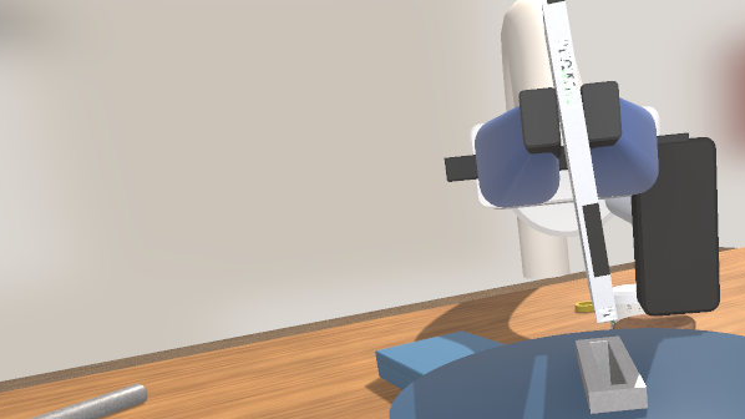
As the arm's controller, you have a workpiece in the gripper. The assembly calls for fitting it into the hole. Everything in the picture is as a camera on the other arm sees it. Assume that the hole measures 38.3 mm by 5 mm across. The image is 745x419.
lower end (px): (601,303)
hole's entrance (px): (606,360)
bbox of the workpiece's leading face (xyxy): [589, 287, 617, 324]
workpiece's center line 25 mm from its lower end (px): (583,197)
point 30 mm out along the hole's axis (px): (596,239)
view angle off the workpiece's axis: 78°
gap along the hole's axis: 15.2 mm
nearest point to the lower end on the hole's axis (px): (601,300)
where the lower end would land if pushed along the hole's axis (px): (606,364)

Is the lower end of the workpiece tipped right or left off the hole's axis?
right

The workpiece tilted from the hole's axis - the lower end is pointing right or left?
right

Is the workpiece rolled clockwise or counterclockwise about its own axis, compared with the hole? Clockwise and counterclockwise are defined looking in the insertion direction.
clockwise

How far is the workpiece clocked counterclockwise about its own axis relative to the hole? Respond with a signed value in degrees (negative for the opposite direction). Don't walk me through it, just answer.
-2

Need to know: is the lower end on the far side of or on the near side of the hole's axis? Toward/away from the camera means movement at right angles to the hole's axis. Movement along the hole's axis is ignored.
near side

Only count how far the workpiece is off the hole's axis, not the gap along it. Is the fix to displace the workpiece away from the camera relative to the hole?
Yes

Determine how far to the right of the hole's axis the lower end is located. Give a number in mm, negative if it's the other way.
0.1

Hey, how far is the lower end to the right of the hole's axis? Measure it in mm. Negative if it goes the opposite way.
0.1
